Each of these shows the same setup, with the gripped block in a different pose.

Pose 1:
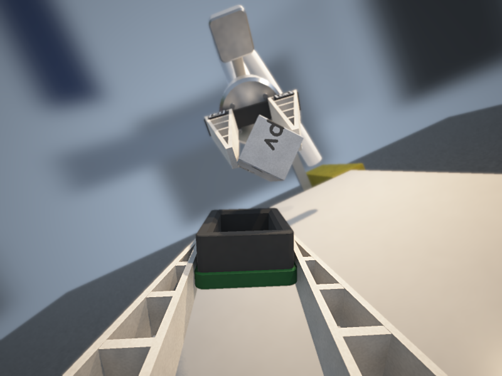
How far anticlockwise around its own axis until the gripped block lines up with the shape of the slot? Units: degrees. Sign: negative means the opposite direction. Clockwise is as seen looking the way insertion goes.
-3.0

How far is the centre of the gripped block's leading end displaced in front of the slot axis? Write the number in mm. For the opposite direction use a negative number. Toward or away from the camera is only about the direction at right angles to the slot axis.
-17.5

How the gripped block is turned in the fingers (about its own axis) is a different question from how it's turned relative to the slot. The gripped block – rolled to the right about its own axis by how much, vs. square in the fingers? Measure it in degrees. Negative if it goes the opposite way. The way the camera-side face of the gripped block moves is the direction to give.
+13.1

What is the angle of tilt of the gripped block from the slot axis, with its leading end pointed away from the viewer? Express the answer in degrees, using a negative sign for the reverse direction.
-9.2

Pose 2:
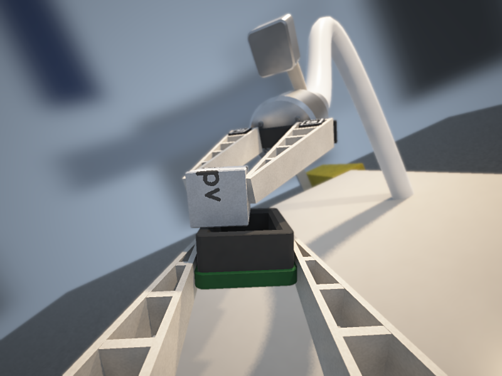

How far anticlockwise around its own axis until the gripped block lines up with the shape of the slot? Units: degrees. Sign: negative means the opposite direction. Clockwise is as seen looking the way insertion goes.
+3.8

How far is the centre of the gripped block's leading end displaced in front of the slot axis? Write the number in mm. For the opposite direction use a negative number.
-0.9

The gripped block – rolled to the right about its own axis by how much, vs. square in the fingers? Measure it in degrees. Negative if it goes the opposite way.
+25.8

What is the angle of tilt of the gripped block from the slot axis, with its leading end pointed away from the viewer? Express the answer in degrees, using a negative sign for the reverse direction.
+1.1

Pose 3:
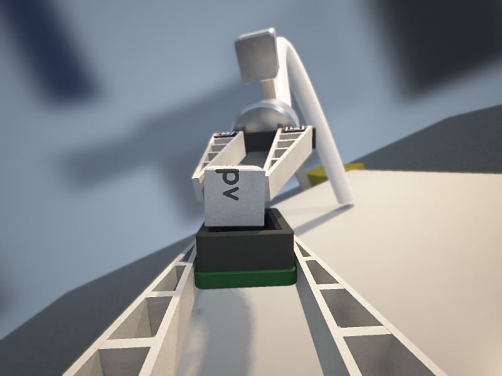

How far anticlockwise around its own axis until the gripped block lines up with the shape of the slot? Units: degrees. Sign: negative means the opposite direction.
-2.4

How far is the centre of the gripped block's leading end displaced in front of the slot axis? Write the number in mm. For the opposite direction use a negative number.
+1.0

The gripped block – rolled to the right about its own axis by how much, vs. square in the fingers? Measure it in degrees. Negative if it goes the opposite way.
+17.5

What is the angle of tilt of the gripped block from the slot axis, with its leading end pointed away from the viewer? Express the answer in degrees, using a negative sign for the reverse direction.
+1.4

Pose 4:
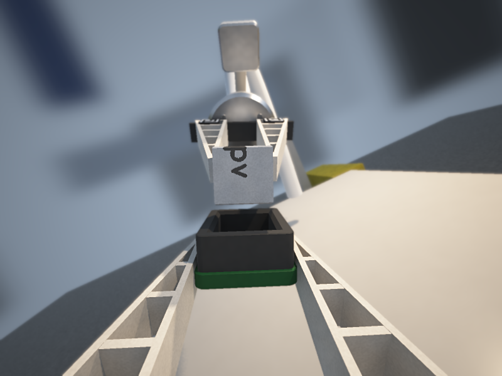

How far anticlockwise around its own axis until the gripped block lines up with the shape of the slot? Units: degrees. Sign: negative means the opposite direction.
0.0

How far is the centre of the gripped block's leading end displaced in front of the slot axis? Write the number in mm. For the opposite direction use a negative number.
0.0

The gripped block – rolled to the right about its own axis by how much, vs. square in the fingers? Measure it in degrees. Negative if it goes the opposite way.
0.0

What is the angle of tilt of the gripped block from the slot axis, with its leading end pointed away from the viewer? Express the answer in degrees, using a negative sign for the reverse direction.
0.0
